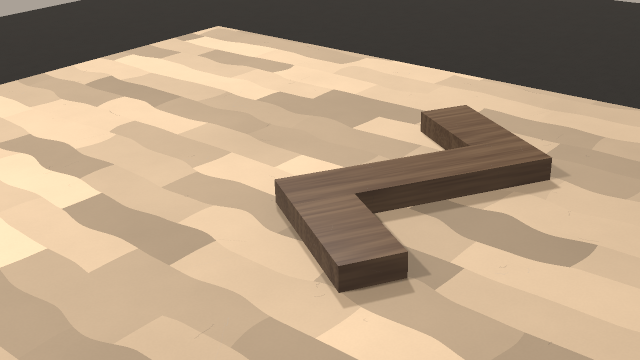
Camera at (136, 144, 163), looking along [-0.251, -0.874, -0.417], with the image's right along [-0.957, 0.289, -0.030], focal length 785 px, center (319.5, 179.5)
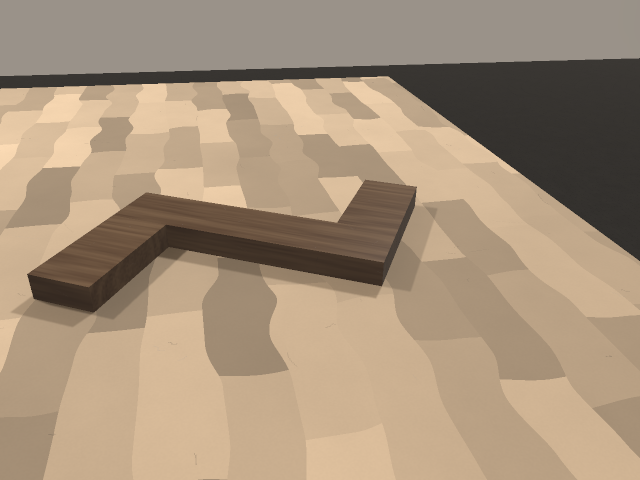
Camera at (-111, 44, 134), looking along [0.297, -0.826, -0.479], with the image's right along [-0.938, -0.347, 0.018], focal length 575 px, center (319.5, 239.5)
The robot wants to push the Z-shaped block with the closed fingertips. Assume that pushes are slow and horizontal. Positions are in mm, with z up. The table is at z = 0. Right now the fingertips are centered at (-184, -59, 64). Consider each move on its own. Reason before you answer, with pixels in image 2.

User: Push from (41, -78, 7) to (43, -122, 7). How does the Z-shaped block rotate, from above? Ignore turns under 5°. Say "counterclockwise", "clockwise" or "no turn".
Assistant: Center of mass: (252, 234)
Path: (34, 321) to (107, 263)
Looking along the push, its line passes 46 mm left of the center of mass.
Pushing on the left turns it clockwise.
Answer: clockwise

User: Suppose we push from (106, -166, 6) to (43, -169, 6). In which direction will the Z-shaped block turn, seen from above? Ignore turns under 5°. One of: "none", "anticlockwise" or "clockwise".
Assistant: Center of mass: (252, 234)
Path: (64, 200) to (171, 219)
Looking along the push, its line passes 2 mm left of the center of mass.
That leaves almost no lever to turn it.
Answer: none
